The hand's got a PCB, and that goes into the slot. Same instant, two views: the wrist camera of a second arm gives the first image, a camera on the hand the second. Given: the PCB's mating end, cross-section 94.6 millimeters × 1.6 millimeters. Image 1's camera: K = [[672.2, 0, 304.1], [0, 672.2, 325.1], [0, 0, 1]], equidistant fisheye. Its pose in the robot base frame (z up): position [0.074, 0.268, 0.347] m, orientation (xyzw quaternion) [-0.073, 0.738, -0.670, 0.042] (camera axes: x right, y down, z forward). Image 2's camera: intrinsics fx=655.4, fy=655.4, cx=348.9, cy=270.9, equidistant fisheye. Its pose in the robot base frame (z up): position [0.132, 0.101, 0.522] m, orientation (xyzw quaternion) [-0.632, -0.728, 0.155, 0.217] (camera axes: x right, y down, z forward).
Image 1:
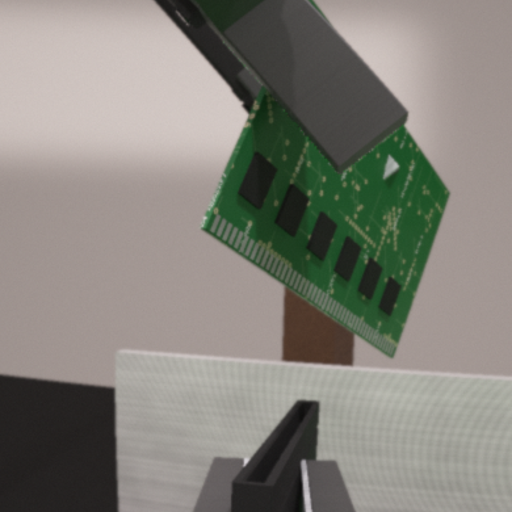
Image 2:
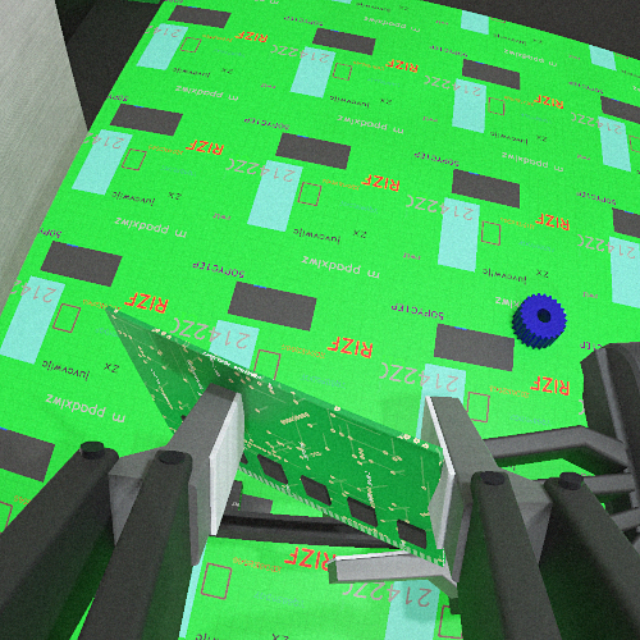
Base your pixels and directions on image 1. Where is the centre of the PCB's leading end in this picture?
(318, 308)

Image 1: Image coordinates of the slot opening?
(289, 429)

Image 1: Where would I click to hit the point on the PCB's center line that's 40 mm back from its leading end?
(371, 166)

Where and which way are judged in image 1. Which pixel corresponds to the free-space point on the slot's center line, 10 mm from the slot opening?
(291, 386)

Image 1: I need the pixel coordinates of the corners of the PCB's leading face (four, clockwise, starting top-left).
(206, 233), (212, 234), (390, 356), (385, 355)

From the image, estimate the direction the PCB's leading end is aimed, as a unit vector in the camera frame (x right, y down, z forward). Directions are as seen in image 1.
[-0.35, 0.93, -0.13]

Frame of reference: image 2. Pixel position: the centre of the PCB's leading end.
(294, 496)

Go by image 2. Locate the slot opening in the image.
(331, 527)

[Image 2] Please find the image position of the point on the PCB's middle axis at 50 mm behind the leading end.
(252, 390)

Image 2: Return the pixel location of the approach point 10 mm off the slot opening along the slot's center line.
(332, 523)

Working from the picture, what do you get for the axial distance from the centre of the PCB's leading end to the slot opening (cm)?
2.84 cm

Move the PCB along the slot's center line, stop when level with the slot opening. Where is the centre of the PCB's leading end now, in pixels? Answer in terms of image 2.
(296, 512)

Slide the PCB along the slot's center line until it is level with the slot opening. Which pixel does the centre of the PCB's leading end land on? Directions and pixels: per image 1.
(311, 422)

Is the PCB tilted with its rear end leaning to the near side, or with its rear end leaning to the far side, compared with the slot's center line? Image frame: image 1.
Far side

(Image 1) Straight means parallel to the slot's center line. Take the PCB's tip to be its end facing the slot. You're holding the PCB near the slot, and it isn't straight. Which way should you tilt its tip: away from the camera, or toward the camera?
away

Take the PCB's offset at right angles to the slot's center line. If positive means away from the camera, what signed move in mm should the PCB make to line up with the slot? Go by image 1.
-11.2 mm

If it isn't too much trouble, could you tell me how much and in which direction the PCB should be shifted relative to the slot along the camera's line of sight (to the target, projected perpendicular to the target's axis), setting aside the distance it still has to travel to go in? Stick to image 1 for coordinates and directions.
11.2 mm toward the camera

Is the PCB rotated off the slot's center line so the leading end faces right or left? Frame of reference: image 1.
Left

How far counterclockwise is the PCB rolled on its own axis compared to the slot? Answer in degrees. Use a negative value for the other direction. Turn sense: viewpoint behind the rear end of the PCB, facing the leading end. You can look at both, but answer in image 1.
-27.7

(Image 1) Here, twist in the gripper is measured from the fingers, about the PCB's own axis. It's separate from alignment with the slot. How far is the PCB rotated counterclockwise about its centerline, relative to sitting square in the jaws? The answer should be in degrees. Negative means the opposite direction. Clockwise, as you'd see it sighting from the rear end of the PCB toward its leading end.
-29.0

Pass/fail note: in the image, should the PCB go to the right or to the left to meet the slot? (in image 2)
To the right

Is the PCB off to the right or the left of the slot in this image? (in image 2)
The left
